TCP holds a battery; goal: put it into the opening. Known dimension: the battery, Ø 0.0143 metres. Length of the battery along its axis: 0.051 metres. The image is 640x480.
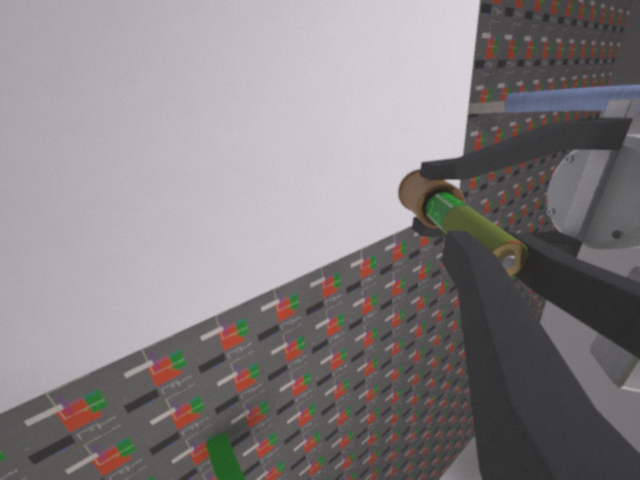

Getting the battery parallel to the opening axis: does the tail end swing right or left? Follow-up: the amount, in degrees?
Left, 4°
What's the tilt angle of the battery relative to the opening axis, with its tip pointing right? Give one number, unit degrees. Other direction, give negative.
-4
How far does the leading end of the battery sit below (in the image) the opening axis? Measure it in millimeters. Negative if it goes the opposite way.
-0.1
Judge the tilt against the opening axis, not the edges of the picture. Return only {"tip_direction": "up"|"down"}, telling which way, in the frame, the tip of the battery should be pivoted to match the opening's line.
{"tip_direction": "down"}
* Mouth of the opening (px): [440, 206]
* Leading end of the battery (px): [440, 206]
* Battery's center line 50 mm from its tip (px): [506, 261]
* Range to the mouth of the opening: 15.0 cm
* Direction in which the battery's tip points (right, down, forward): [-0.05, -0.45, 0.89]
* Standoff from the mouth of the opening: 0.8 mm
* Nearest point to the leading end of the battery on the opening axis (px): [441, 207]
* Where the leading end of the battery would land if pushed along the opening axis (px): [440, 206]
